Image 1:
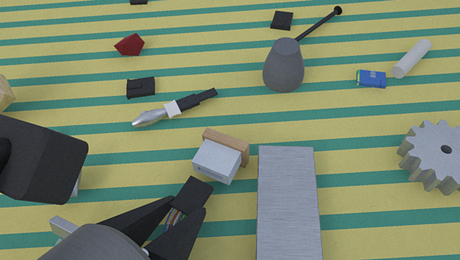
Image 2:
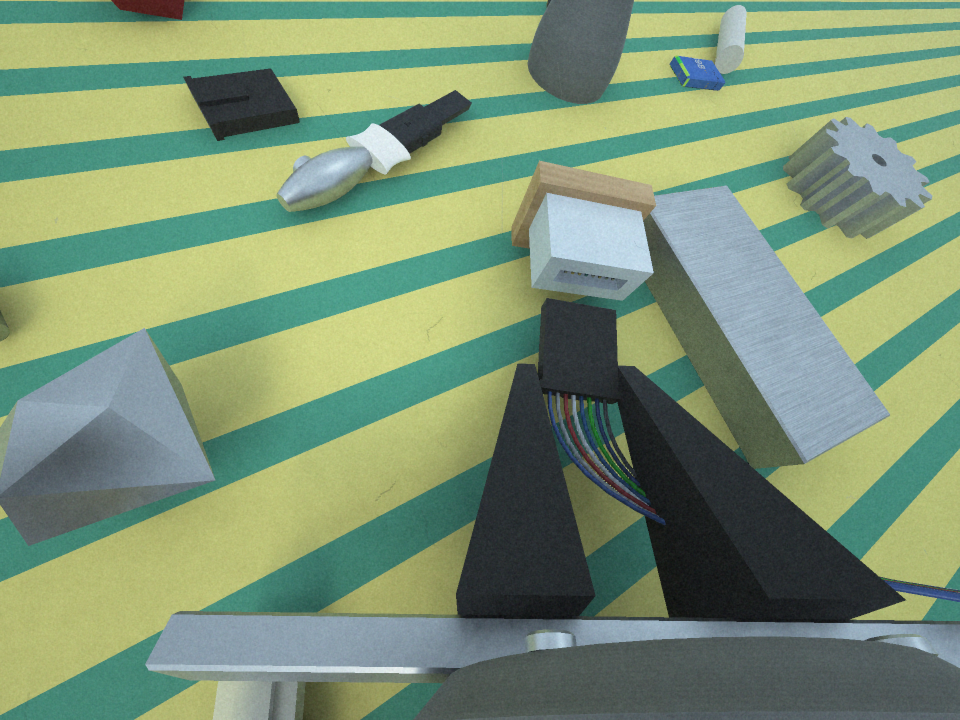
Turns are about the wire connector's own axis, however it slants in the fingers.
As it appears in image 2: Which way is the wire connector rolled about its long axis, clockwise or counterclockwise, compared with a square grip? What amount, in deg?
Clockwise, 7°
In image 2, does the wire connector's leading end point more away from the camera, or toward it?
Away
